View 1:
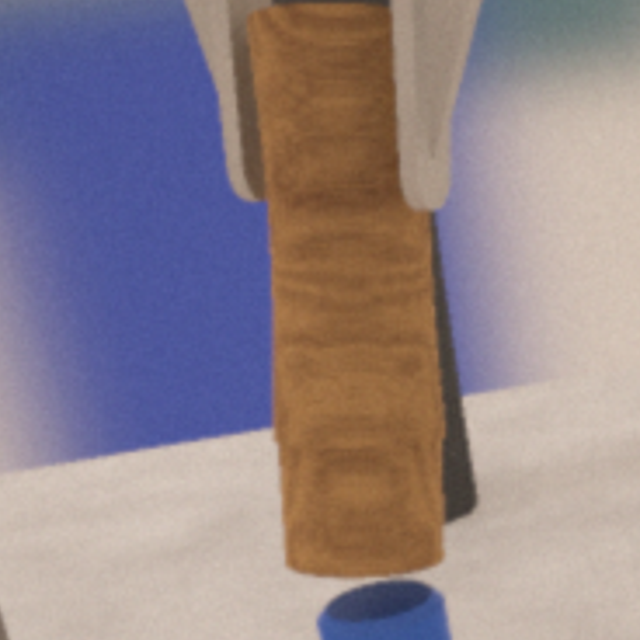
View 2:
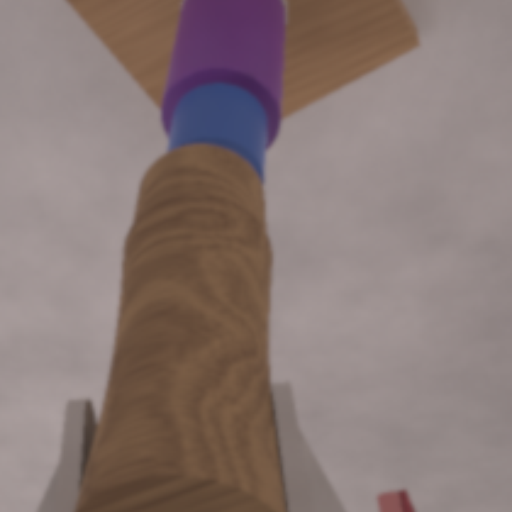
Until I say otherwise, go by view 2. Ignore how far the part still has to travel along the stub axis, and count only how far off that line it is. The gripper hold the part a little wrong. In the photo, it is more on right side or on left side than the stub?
Left side

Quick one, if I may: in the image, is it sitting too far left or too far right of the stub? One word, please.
left

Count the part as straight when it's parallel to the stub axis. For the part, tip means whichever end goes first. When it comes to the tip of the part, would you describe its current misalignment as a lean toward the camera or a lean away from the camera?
Away

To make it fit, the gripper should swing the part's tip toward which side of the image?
Right
